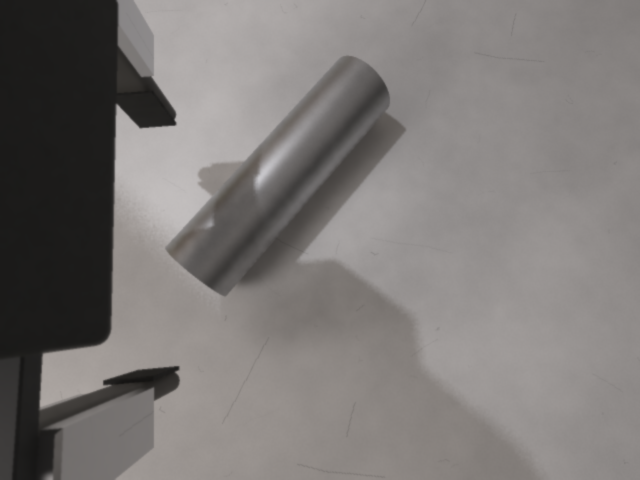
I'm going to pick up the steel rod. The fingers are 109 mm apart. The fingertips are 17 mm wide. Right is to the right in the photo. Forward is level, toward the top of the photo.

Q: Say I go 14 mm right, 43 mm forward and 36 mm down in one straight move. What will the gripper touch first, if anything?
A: The steel rod
